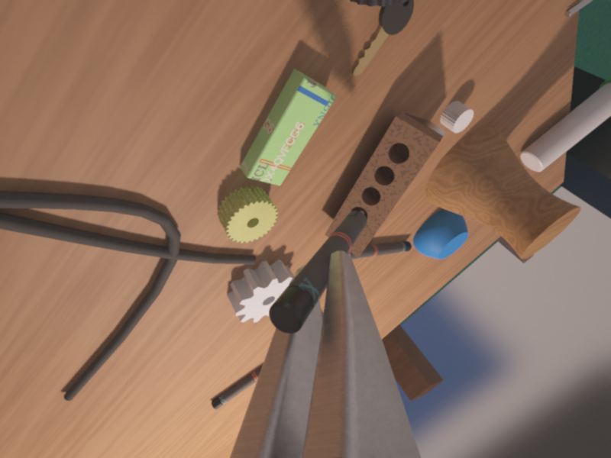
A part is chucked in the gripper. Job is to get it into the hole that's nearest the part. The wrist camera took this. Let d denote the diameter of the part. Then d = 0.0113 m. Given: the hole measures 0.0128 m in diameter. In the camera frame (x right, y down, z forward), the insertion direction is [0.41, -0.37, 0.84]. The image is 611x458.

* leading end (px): [363, 211]
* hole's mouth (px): [370, 196]
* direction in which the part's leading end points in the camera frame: [0.36, -0.34, 0.87]
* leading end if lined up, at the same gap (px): [357, 212]
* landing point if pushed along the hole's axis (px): [376, 195]
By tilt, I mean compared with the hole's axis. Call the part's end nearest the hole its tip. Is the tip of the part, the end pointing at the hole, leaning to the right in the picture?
No
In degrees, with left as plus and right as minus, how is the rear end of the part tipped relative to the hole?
-2.8°
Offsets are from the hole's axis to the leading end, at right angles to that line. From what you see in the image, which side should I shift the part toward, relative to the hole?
The left
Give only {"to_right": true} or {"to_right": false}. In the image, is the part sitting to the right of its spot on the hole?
{"to_right": true}
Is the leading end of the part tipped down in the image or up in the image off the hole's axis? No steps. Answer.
down
